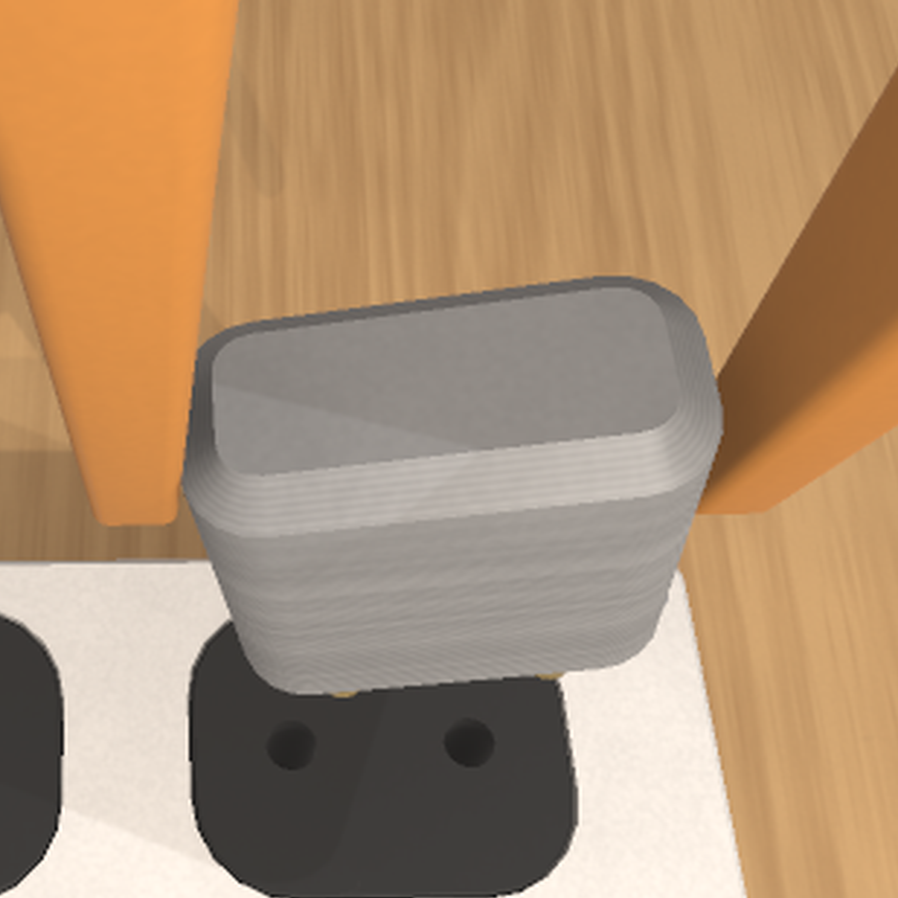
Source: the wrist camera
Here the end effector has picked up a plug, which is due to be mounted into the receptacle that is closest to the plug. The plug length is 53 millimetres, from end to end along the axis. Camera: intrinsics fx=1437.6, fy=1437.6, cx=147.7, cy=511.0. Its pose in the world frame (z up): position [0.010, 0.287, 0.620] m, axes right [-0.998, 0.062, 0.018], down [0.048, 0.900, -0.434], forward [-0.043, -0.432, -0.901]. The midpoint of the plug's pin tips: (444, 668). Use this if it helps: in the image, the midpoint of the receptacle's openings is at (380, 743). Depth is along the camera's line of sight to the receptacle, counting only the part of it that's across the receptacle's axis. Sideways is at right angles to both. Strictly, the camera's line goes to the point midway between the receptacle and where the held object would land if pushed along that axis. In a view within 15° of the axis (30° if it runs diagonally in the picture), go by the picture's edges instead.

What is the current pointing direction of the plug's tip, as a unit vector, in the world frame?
[-0.21, 0.02, -0.98]
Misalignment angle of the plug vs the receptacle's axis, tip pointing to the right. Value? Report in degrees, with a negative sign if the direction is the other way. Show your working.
Tip at (444, 668)
50 mm back along its center line: (437, 403)
If it were straight, that would be at (606, 399)
The difference has a component of 143.7 px to the left
At about 16.19 px/mm, that's 143.7 / 16.19 = 8.9 mm
Its upper end leans asin(8.9 / 50) = 10° that way, so its tip points to the right
Answer: 10
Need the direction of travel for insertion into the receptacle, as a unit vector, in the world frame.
[0.00, 0.00, -1.00]
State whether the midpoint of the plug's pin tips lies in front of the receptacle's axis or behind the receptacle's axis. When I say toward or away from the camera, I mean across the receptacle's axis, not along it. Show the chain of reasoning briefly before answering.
Tip at (444, 668), receptacle at (380, 743)
Gap along the axis ≈ 20.6 mm
Pushed straight in, it lands at (404, 733)
Its miss has a component of 21.7 px away from the viewer
Scale that way ≈ 8.84 px/mm
Offset = 21.7 / 8.84 = 2.5 mm
Answer: behind
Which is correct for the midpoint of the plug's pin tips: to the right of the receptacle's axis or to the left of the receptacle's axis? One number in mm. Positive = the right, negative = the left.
1.6
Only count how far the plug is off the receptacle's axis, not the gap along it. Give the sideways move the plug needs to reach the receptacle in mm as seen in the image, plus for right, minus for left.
-1.6 mm
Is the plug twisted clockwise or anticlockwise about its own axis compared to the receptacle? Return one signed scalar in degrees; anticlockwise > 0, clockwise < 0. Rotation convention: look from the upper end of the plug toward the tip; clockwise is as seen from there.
1
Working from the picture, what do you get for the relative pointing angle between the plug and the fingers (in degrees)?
12 degrees
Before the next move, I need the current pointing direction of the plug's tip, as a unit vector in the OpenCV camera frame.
[0.19, 0.43, 0.88]
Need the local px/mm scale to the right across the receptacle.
9.6
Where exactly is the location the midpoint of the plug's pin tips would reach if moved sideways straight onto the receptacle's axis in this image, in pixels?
(416, 680)
